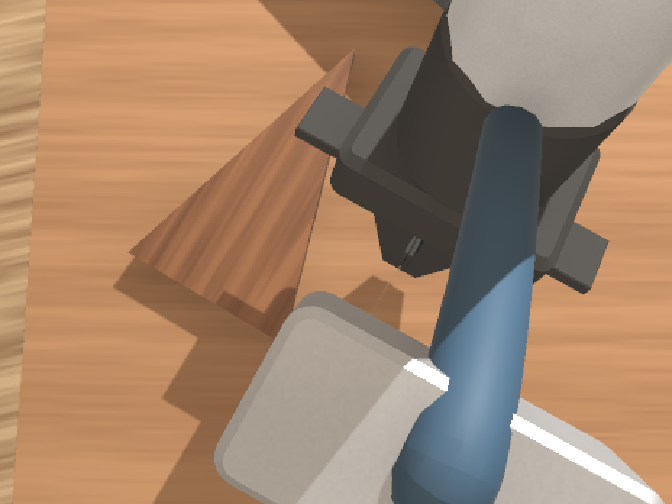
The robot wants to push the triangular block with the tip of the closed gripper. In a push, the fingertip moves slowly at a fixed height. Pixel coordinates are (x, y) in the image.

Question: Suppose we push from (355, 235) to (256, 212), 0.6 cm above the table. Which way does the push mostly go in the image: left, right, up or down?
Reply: left

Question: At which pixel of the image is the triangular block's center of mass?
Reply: (257, 214)

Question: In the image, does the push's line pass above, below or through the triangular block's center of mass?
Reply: Through it

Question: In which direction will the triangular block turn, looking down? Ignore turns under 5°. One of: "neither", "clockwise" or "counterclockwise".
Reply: neither
